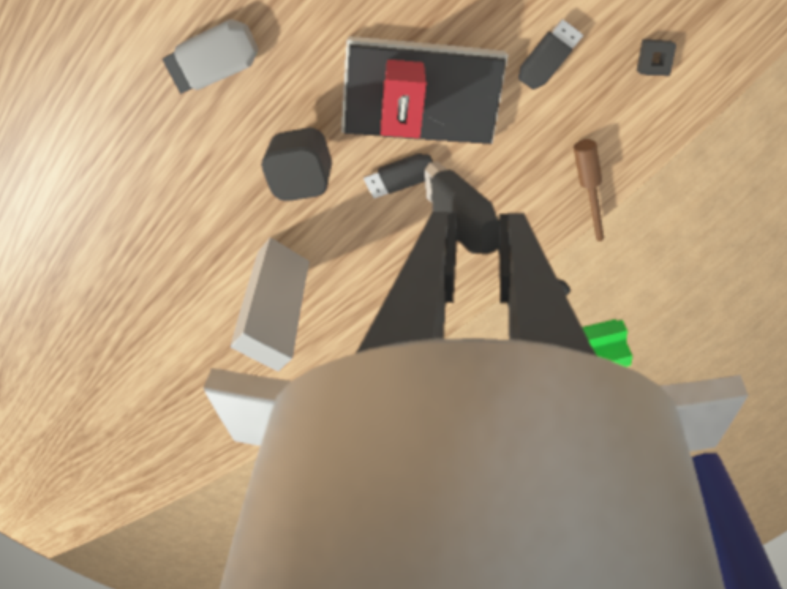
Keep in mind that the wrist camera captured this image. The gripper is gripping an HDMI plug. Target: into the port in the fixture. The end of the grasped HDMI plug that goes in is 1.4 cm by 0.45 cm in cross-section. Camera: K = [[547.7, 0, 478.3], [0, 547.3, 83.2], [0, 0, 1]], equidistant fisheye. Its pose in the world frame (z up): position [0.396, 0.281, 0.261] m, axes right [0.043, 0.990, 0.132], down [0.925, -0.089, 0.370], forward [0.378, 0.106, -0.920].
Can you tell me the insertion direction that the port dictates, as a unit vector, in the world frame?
[0.00, 0.00, -1.00]
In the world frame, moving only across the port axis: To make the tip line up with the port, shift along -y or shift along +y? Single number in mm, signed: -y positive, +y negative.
10
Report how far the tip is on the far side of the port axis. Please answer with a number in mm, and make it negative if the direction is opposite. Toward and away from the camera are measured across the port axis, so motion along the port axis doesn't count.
-8
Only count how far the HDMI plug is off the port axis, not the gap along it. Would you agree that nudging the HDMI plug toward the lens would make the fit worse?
Yes
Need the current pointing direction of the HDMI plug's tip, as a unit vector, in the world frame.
[0.09, -0.35, -0.93]
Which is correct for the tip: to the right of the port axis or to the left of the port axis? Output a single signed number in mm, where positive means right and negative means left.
9
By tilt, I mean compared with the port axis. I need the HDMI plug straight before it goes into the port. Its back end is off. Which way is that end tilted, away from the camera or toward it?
Toward the camera.
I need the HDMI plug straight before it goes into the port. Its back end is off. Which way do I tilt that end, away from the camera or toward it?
Away from the camera.
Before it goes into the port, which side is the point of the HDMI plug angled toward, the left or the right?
It's angled toward the left.
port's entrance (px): (402, 109)
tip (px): (432, 182)
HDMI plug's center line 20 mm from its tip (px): (459, 208)
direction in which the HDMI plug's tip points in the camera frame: [-0.47, -0.23, 0.85]
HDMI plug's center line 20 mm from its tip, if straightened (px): (436, 219)
